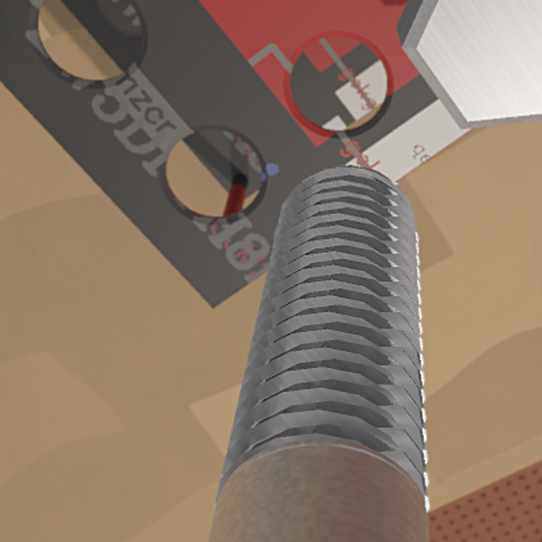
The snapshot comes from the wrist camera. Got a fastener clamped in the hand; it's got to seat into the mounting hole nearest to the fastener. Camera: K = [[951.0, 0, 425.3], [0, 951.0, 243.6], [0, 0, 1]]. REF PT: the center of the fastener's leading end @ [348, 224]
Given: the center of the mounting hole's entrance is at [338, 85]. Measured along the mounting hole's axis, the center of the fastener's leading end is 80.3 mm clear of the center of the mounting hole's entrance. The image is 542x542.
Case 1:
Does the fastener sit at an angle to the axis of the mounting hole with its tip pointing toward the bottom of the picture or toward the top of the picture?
up

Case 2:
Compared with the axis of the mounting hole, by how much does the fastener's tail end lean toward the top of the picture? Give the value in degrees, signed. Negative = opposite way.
-5

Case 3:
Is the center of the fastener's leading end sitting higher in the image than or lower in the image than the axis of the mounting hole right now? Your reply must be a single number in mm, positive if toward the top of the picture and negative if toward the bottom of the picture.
1.0

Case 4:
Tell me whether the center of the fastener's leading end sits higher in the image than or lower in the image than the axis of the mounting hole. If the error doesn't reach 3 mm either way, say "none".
none

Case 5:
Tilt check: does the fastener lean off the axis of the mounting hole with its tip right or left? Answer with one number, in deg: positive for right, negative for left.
4

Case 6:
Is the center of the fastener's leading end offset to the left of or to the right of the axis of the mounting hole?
right

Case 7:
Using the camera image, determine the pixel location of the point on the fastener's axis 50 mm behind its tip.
[327, 466]

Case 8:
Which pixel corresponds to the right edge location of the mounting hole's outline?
[387, 84]

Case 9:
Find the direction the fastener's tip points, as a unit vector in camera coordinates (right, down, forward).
[-0.03, -0.49, 0.87]

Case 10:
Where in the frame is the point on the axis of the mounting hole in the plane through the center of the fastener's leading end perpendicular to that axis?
[342, 231]

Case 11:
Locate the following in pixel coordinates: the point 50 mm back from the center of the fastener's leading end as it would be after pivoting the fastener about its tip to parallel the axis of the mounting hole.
[357, 429]

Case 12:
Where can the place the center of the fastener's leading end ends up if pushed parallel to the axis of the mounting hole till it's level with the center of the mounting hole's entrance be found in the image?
[342, 81]
